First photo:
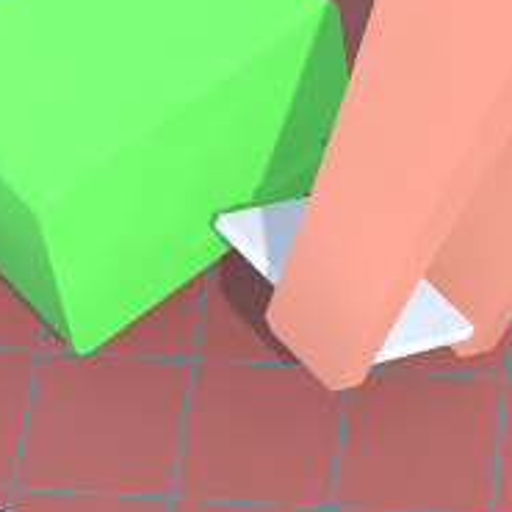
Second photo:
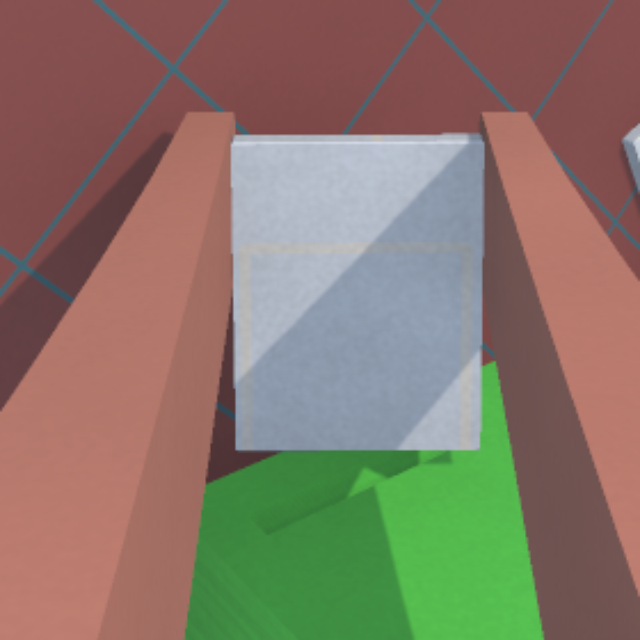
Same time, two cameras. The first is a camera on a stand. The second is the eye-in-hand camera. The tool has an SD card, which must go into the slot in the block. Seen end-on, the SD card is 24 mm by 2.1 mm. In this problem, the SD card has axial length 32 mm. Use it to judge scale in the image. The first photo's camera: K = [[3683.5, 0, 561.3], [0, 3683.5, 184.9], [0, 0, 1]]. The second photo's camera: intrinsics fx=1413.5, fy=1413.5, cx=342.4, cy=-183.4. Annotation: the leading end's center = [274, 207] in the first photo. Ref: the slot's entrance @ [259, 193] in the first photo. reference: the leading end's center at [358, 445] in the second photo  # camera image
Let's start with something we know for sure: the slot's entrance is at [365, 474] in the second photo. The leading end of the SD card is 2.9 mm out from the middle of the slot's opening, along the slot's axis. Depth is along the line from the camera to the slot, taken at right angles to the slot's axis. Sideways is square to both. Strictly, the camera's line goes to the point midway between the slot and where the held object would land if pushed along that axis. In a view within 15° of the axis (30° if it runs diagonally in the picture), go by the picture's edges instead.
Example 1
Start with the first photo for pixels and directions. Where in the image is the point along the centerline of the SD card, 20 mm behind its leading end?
[363, 294]
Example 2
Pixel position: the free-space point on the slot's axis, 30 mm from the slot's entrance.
[393, 324]
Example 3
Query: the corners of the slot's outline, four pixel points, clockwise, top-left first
[189, 237], [327, 136], [329, 150], [192, 251]
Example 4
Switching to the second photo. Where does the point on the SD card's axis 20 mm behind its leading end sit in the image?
[357, 256]
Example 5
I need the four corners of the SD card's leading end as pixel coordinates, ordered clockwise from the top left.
[237, 439], [478, 438], [480, 451], [235, 452]
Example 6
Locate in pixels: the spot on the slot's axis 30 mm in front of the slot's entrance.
[365, 188]
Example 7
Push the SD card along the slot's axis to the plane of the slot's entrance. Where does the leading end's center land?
[358, 471]
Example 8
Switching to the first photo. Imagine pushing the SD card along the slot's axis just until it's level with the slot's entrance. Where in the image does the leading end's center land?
[262, 195]
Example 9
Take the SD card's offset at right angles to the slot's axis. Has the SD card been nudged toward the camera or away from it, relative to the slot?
Away from it
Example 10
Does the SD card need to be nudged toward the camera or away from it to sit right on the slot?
Toward it
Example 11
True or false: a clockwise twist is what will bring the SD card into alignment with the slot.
False
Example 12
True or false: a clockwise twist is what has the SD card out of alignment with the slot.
True
